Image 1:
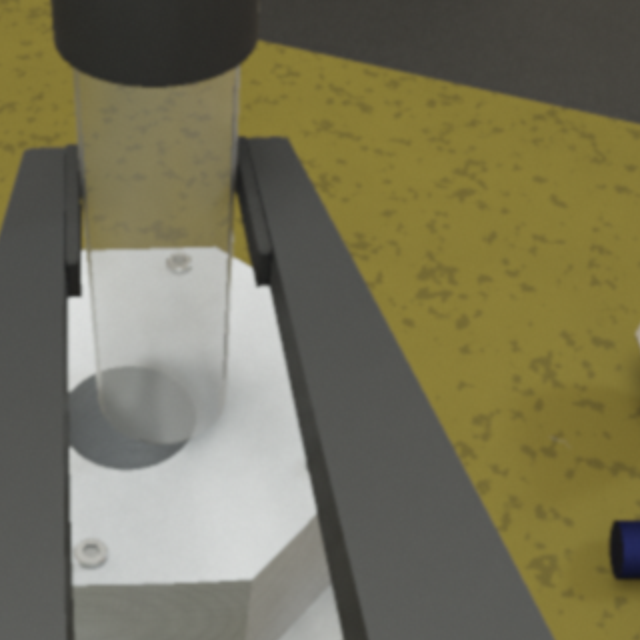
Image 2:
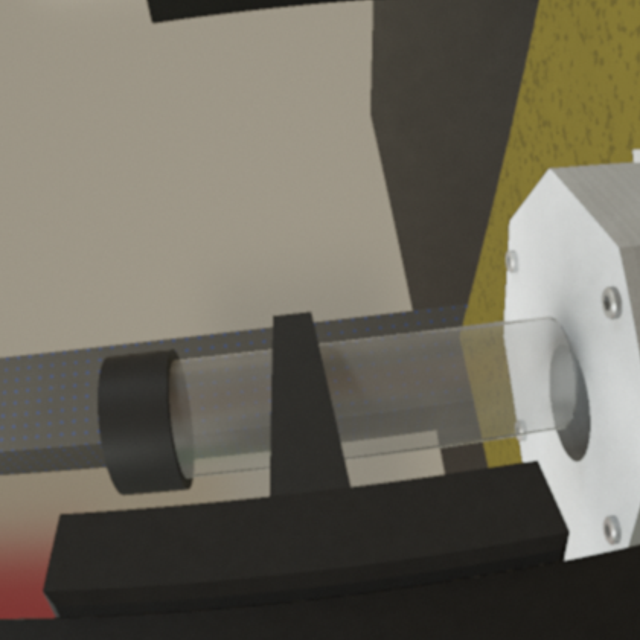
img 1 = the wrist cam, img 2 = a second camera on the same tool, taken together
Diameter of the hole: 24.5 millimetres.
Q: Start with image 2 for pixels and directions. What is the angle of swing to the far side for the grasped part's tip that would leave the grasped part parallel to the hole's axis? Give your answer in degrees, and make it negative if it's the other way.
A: 0
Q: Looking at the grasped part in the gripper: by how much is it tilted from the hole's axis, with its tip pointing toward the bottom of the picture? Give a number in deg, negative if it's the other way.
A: 0
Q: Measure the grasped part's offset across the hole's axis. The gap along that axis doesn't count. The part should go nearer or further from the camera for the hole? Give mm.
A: Further, 2.0 mm.
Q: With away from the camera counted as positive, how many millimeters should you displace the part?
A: 2.0 mm
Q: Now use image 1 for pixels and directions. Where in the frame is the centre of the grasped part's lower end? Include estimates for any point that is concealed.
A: (162, 397)
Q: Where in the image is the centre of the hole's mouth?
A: (127, 416)
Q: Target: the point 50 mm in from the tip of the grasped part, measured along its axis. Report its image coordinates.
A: (158, 183)
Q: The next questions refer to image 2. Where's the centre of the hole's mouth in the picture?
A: (568, 403)
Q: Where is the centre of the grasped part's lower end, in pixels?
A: (559, 371)
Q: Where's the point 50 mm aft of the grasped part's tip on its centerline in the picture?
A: (313, 404)
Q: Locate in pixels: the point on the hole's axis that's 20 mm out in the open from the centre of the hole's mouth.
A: (475, 417)
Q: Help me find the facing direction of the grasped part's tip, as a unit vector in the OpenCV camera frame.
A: [0.99, -0.12, 0.05]
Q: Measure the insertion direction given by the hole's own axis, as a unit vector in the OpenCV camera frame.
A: [0.99, -0.12, 0.05]
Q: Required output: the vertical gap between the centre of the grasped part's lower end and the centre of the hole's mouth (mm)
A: 1.8 mm
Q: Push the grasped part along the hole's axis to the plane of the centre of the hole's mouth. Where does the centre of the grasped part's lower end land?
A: (567, 370)
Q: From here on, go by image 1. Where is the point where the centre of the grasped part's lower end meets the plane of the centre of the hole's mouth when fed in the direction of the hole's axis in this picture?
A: (162, 403)
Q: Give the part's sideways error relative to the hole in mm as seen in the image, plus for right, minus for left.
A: +6.4 mm
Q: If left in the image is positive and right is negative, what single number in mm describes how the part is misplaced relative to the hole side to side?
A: -6.4 mm
